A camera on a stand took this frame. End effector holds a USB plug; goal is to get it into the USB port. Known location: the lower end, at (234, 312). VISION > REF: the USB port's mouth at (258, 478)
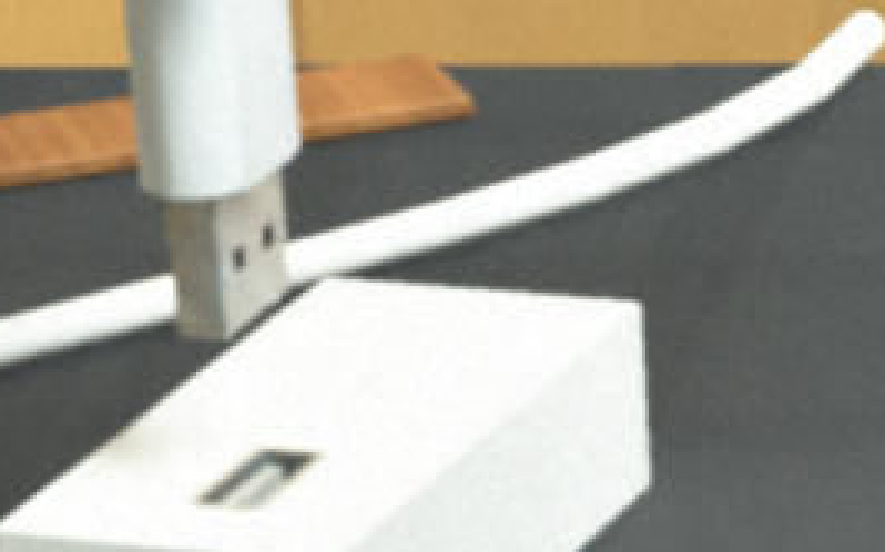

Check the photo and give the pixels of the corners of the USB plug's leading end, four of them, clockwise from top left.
(176, 336), (241, 285), (292, 289), (226, 341)
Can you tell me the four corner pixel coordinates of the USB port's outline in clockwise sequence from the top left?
(195, 503), (263, 449), (320, 454), (252, 508)
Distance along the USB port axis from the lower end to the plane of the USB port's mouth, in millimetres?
14.1 mm
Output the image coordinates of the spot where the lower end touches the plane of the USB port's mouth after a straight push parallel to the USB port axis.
(248, 477)
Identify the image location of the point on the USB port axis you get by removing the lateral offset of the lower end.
(244, 313)
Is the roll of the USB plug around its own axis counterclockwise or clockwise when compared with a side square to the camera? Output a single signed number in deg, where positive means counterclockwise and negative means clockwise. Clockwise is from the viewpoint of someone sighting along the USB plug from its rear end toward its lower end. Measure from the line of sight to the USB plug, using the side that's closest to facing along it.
-28
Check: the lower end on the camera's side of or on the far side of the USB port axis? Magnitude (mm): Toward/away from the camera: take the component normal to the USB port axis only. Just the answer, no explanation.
far side, 0.4 mm
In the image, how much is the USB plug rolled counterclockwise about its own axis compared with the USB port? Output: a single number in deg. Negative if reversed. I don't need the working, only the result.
0
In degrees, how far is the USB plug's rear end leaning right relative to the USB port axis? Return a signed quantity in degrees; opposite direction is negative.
-1
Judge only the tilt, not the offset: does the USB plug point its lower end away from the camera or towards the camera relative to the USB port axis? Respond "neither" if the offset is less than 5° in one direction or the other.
neither
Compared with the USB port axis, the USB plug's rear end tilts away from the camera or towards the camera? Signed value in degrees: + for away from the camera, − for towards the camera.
-1
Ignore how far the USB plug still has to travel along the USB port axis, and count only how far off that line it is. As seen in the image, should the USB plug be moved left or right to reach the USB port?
Right
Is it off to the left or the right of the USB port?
left
